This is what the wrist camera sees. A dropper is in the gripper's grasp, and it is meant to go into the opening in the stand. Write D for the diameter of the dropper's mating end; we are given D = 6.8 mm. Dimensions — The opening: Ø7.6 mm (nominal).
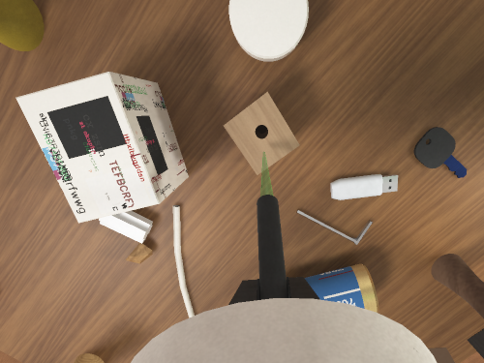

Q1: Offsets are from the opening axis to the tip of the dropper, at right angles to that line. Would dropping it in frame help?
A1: No
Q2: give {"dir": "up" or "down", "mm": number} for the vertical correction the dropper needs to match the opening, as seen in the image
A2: {"dir": "up", "mm": 10.4}
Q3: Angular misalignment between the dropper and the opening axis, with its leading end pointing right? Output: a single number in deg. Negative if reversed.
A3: -2
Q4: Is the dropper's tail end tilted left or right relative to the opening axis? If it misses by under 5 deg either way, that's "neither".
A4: neither
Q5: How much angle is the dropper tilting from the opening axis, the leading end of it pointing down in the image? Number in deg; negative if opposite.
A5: -23
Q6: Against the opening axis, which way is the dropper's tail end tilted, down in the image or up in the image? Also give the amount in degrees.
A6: Down, 23 deg
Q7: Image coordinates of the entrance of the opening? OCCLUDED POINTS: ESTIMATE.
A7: (261, 131)
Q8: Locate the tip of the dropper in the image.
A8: (263, 152)
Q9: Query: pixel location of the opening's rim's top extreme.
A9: (261, 124)
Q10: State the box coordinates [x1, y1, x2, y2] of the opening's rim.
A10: [255, 124, 268, 138]
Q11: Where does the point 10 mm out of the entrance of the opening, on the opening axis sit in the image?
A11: (261, 133)
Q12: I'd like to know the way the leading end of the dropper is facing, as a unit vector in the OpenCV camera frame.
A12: [-0.04, -0.75, 0.66]
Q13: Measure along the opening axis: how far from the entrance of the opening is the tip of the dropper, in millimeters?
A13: Unclear from nearly end-on: about 0 to 15 mm. A side view would help.
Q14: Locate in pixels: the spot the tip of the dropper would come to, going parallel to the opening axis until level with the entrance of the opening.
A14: (263, 150)
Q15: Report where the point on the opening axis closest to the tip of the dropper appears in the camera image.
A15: (261, 132)
